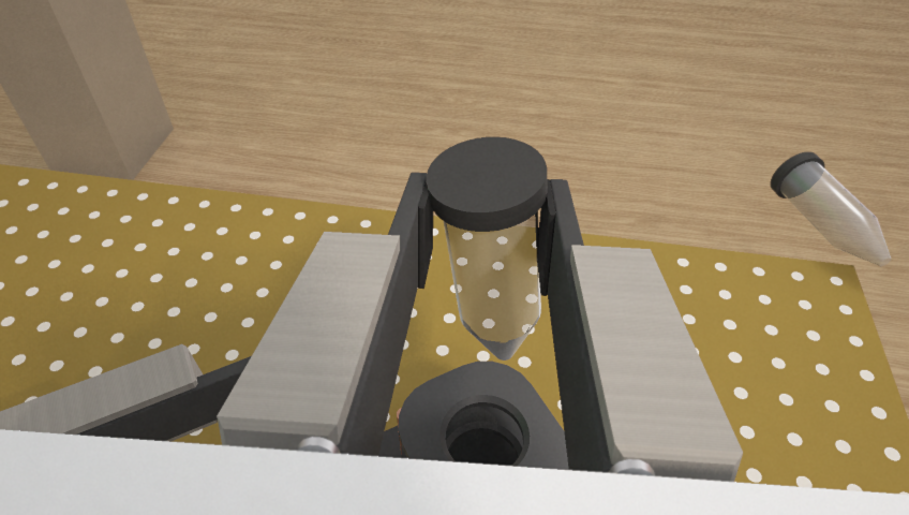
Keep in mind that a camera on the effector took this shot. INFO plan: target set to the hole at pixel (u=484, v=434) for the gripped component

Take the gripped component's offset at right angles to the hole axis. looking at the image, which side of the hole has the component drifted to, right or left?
right
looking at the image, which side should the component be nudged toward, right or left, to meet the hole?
left
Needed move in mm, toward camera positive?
18.0 mm
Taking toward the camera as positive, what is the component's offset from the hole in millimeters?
-18.0 mm
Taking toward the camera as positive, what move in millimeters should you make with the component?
18.0 mm
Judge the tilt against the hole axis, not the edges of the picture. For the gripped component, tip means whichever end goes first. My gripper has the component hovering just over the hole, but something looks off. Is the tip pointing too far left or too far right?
Too far right.
